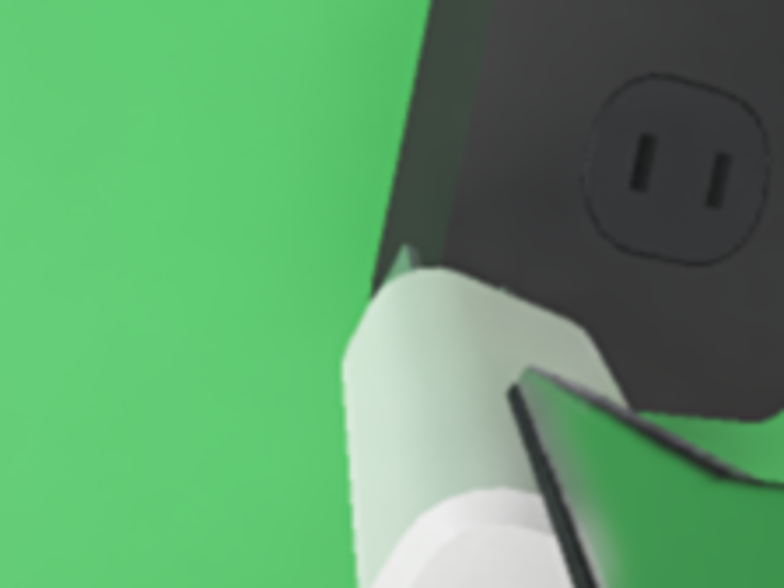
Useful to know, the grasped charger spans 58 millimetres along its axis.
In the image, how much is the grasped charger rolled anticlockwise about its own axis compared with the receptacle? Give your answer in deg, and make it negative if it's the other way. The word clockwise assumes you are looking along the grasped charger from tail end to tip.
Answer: -11
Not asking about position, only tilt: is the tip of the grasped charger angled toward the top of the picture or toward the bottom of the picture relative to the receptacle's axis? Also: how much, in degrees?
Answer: 15° up
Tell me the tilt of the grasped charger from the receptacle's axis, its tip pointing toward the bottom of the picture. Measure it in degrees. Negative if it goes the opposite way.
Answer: -15
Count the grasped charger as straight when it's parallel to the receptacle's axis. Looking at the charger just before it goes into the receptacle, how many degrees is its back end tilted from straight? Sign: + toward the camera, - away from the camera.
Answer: +9°
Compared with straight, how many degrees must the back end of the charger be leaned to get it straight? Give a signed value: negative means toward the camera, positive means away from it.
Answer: +9°
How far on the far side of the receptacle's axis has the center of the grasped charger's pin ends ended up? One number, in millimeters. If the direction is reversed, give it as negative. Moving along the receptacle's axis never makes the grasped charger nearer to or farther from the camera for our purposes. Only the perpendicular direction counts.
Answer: -31.5
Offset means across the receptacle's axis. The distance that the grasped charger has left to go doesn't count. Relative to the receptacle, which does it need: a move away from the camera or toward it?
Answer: away
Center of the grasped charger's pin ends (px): (447, 289)
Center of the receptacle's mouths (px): (682, 172)
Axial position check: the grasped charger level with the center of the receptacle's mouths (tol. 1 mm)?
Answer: No
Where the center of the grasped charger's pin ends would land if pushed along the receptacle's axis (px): (425, 277)
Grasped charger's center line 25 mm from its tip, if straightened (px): (539, 341)
